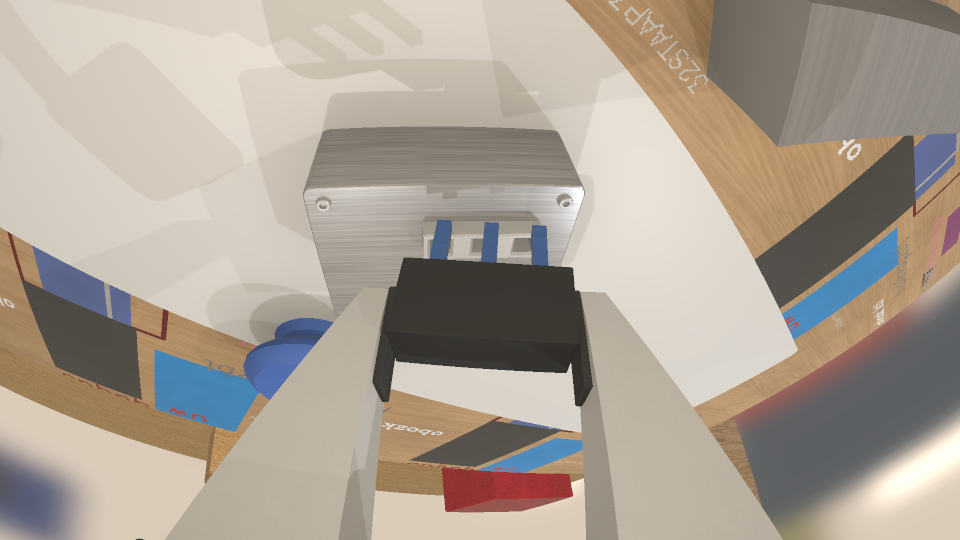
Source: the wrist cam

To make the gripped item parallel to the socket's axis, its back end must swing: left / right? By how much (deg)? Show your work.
Leading end at x=491, y=227
30 mm back along its center line: x=483, y=327
If it were straight, that would be at x=509, y=327
The difference has a component of 25.5 px left
At about 4.77 px/mm, that's 25.5 / 4.77 = 5.3 mm
Its back end leans asin(5.3 / 30) = 10° that way, so its leading end points right
So: Right, 10°
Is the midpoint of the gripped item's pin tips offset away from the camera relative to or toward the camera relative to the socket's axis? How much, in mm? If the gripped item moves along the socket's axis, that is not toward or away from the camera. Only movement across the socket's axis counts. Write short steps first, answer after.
Leading end at x=491, y=227, socket at x=482, y=247
Gap along the axis ≈ 4.9 mm
Pushed straight in, it lands at x=489, y=214
Its miss has a component of 31.3 px toward the camera
Scale that way ≈ 2.57 px/mm
Offset = 31.3 / 2.57 = 12.2 mm
So: Toward, 12.2 mm
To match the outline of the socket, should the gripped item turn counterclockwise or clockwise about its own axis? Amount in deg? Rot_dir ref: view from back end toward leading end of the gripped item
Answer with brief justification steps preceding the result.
Across its leading end, its midline runs from x=438, y=224 to x=545, y=230
Matched to the socket, that would run from x=437, y=221 to x=545, y=234
So it's rolled about 5° counterclockwise
So: Clockwise, 5°
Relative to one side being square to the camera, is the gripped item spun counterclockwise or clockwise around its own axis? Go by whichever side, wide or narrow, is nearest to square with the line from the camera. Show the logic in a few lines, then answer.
Across its leading end, its midline runs from x=438, y=224 to x=545, y=230
Square to the camera, that would run from x=437, y=223 to x=545, y=232
So it's rolled about 2° counterclockwise
So: Counterclockwise
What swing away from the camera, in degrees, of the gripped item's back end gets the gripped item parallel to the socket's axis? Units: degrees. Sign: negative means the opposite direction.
2
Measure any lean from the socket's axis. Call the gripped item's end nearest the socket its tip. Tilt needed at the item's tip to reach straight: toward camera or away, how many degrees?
Toward, 2°
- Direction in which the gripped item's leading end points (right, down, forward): [0.08, -0.76, 0.65]
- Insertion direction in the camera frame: [-0.11, -0.76, 0.64]
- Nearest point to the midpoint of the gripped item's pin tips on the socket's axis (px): x=484, y=260
